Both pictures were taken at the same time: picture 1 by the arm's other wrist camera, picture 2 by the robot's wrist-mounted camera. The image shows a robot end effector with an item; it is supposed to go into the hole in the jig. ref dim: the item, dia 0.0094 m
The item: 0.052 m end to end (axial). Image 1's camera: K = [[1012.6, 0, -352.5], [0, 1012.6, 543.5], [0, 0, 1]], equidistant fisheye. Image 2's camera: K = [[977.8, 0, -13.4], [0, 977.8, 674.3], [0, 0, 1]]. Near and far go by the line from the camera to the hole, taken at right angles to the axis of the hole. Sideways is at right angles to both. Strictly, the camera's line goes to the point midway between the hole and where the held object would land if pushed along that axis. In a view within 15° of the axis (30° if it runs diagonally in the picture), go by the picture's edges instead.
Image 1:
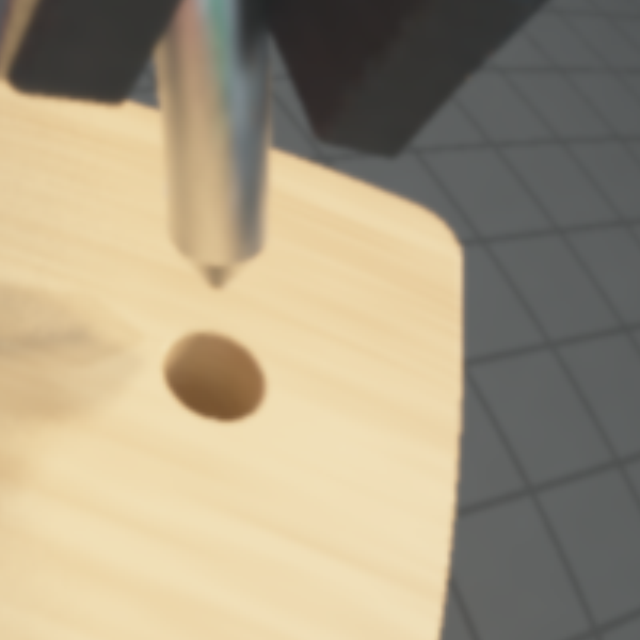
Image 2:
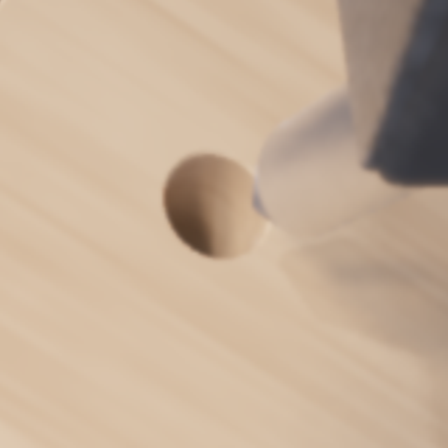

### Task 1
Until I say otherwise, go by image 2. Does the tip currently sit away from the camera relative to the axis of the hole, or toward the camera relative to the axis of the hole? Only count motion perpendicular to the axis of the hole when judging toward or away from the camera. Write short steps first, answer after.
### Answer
Image 2: tip at (262, 202), hole at (217, 204)
Image 1: tip at (217, 282), hole at (214, 374)
Let g be the gap along the axis, d the offset away from image 2's camera, and s the offset to the right in image 2
s ≈ 3.1 mm
In image 2 it looks 2.3 mm out along the axis: 0.62 g + 0.78 d - 0.02 s = 2.3
In image 1 it looks 8.0 mm out along the axis: 0.66 g - 0.75 d - 0.01 s = 8.0
Solving: g = 8.2 mm, d = -3.5 mm
So: toward

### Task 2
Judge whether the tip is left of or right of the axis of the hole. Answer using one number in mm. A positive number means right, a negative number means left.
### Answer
3.1

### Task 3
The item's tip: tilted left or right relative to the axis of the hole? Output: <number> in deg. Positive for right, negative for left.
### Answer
-15

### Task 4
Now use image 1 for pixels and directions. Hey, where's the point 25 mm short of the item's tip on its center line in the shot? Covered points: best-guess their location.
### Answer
(211, 37)

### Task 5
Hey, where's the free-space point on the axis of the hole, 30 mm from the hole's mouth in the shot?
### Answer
(307, 138)

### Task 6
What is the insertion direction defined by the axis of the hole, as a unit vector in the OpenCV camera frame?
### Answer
[0.18, 0.46, 0.87]

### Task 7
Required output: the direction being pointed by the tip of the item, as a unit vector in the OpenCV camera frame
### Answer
[0.36, 0.60, 0.72]

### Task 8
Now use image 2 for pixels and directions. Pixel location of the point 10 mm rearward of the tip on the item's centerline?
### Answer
(340, 159)

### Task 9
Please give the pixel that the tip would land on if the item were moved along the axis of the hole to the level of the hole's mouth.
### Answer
(223, 250)

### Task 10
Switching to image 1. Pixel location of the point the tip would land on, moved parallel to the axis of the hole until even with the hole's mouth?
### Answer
(196, 337)

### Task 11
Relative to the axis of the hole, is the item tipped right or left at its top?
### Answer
left

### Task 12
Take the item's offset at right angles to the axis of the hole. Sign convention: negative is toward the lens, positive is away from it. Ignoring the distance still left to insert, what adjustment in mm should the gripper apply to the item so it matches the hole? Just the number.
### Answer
-3.5

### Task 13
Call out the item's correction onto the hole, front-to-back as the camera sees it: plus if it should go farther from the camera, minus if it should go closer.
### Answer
-3.5 mm
